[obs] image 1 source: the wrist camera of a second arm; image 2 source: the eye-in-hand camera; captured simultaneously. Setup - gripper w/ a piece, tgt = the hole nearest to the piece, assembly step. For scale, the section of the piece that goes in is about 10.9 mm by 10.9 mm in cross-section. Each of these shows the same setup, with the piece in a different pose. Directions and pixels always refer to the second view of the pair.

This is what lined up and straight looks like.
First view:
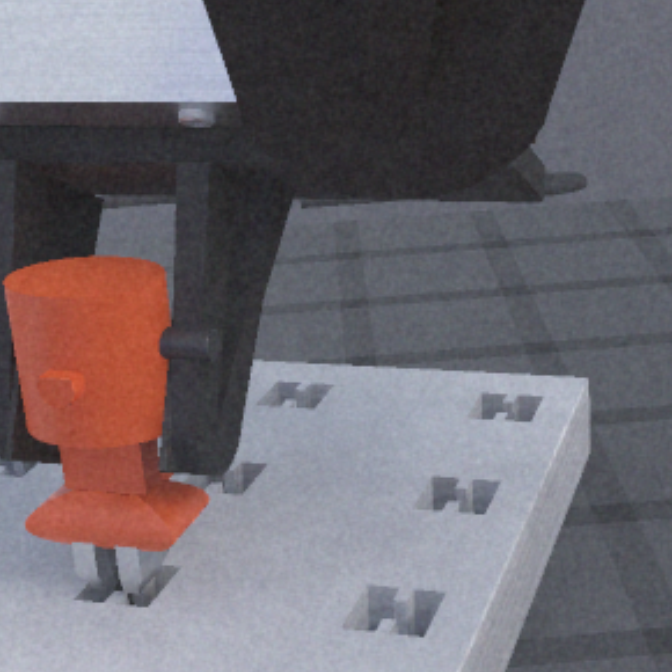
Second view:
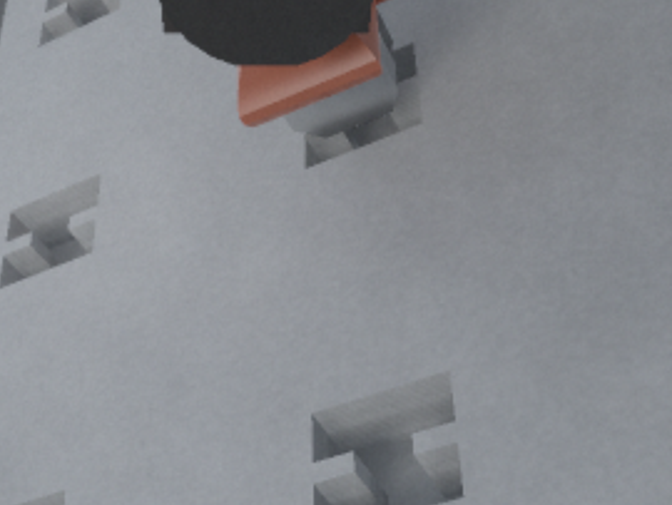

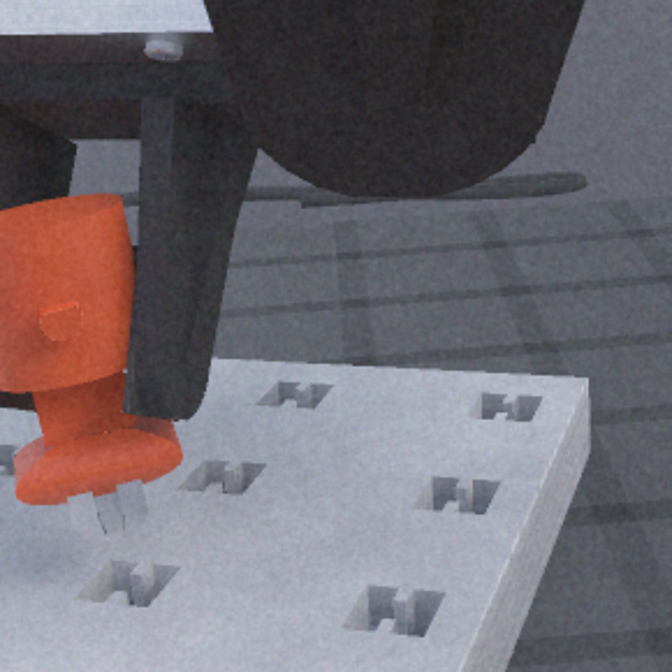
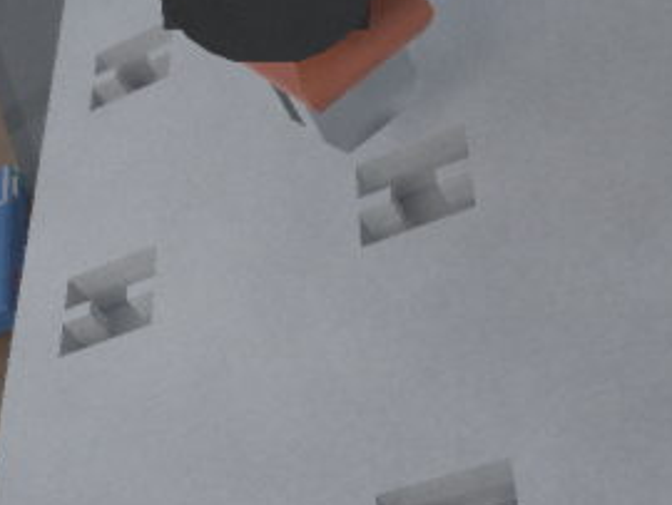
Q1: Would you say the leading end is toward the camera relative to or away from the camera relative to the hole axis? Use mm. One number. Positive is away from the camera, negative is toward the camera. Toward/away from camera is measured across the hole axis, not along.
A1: 0.5

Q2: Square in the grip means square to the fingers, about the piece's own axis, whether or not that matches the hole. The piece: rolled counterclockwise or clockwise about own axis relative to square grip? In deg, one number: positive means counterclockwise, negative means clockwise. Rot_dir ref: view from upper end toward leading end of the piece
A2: 31.5

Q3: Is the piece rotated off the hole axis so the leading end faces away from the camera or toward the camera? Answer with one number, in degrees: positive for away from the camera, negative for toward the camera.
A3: -5.6
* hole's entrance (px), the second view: [413, 185]
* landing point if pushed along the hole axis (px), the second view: [400, 189]
